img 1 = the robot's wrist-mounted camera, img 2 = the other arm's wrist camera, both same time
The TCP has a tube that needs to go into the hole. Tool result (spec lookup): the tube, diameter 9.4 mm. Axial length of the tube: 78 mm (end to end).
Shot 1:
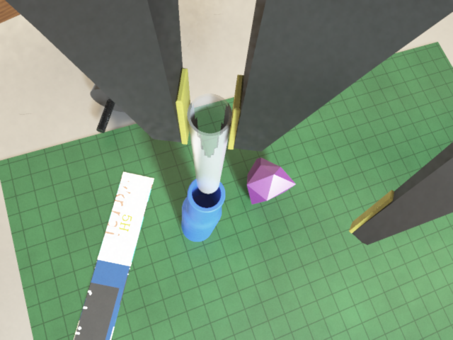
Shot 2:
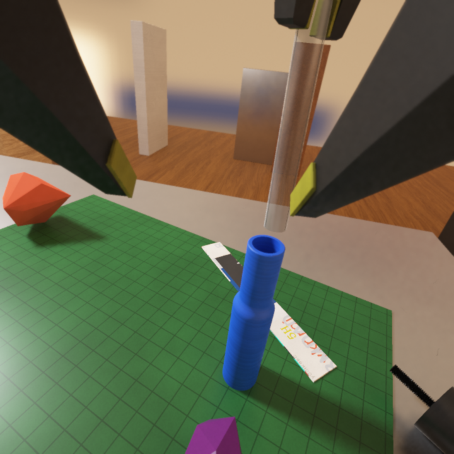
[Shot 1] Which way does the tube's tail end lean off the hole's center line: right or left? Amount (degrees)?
4° left
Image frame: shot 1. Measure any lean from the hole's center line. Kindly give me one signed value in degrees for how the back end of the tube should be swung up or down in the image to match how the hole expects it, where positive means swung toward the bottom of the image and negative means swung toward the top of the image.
-5°
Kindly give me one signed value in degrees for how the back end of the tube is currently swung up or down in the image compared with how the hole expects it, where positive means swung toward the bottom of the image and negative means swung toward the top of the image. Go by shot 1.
+5°
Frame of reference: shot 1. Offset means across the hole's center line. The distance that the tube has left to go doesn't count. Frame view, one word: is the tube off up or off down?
up
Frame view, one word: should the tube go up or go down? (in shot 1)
down
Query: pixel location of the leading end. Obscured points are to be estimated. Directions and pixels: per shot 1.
(208, 182)
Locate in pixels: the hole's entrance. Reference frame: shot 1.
(206, 193)
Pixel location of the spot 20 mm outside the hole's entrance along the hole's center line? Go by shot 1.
(209, 181)
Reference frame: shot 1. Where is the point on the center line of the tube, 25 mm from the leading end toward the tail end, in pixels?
(208, 169)
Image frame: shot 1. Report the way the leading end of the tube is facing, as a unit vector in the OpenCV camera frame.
[-0.05, 0.21, 0.98]
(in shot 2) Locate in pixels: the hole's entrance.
(266, 244)
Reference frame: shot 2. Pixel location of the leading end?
(275, 227)
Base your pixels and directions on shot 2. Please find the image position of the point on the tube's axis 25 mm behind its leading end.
(285, 167)
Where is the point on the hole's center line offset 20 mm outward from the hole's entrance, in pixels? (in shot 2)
(275, 204)
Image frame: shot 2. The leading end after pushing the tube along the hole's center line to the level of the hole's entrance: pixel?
(270, 247)
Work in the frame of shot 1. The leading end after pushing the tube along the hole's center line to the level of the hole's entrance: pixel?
(206, 188)
